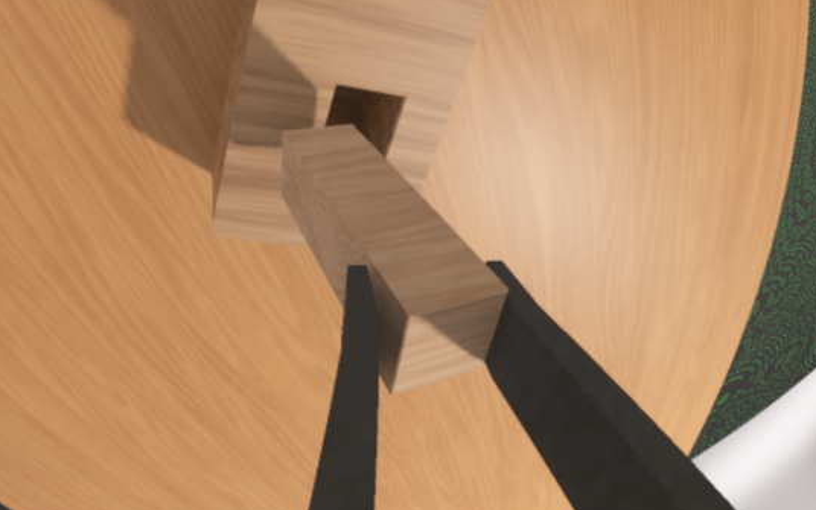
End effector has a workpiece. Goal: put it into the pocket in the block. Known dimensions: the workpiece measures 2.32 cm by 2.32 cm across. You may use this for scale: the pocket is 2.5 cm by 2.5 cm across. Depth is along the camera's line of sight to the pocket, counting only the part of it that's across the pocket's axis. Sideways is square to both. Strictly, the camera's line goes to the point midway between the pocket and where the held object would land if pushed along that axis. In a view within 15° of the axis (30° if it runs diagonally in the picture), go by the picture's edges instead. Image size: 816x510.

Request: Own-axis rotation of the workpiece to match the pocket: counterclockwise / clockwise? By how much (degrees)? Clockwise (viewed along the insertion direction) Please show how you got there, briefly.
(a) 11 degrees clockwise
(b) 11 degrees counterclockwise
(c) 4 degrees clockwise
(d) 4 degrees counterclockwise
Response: Across its tip, its midline runs from (281, 163) to (349, 156)
Matched to the pocket, that would run from (282, 157) to (348, 162)
So it's rolled about 11° counterclockwise
Final answer: a

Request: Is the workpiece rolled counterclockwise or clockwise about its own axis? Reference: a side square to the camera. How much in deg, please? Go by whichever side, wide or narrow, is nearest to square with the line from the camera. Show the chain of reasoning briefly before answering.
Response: Across its tip, its midline runs from (281, 163) to (349, 156)
Square to the camera, that would run from (287, 181) to (344, 138)
So it's rolled about 34° clockwise
Final answer: clockwise, 34 degrees

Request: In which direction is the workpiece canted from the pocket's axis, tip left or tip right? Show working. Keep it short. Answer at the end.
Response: Tip at (316, 160)
50 mm back along its center line: (379, 246)
If it were straight, that would be at (348, 258)
The difference has a component of 32.5 px right
At about 4.0 px/mm, that's 32.5 / 4.0 = 8.1 mm
Its tail end leans asin(8.1 / 50) = 9° that way, so its tip points left
Final answer: left

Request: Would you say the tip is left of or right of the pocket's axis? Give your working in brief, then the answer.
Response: Tip at (316, 160), pocket at (361, 124)
Gap along the axis ≈ 13.5 mm
Pushed straight in, it lands at (309, 140)
Its miss has a component of 54.2 px left
Scale that way ≈ 2.88 px/mm
Offset = 54.2 / 2.88 = 18.8 mm
Final answer: left

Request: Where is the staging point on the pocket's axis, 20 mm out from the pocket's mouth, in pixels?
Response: (376, 151)

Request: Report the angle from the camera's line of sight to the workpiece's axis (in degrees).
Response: 33 degrees
